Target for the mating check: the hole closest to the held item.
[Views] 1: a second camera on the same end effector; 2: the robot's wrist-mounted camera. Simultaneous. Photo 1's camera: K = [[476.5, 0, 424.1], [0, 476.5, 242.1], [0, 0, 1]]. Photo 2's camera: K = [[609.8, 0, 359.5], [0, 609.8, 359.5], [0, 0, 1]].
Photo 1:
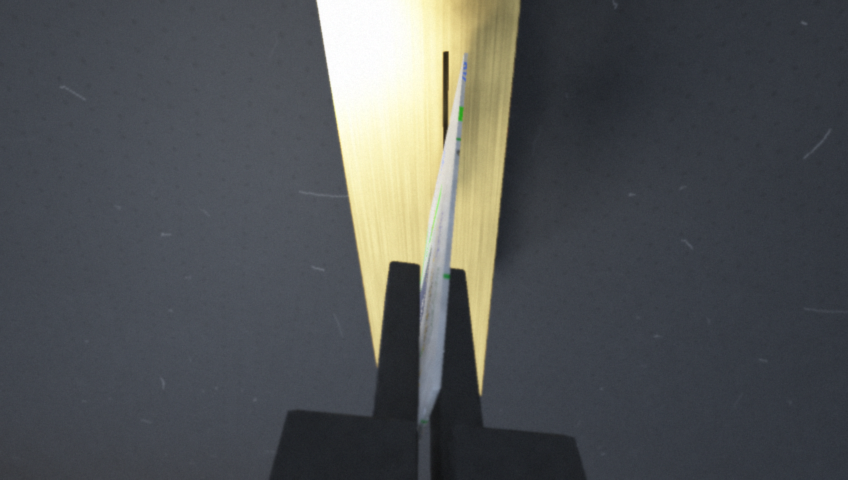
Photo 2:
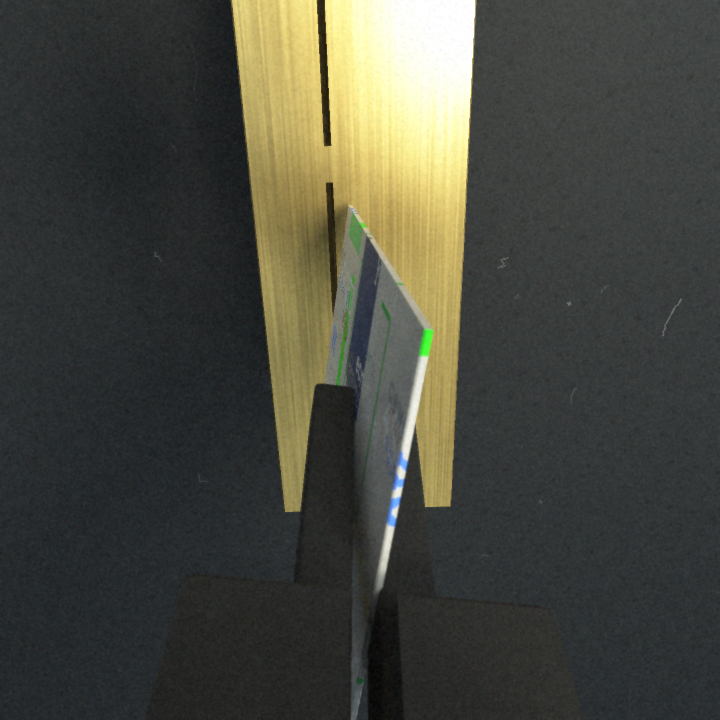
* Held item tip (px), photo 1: (446, 144)
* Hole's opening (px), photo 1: (445, 145)
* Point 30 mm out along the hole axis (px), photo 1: (446, 208)
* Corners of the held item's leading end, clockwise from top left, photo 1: (463, 57), (466, 58), (433, 210), (430, 210)
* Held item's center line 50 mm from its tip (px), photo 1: (429, 285)
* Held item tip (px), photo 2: (334, 319)
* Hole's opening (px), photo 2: (334, 297)
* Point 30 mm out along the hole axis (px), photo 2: (332, 350)
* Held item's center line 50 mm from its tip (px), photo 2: (353, 414)
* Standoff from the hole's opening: 5.8 mm
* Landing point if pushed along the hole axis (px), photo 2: (335, 310)
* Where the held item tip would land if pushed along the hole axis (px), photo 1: (445, 134)
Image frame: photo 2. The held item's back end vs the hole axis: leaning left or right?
Right
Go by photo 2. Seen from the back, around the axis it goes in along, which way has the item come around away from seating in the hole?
Clockwise
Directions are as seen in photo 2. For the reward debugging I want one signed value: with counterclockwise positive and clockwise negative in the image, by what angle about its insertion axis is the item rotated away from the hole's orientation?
-10°
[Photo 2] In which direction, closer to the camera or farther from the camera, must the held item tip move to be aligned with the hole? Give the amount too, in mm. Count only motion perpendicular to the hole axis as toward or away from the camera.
Closer, 3.5 mm
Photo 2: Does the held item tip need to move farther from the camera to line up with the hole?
No
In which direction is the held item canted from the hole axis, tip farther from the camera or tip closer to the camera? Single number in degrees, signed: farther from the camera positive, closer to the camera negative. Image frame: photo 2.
5
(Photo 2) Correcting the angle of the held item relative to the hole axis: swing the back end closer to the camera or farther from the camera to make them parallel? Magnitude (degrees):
Farther, 5 deg
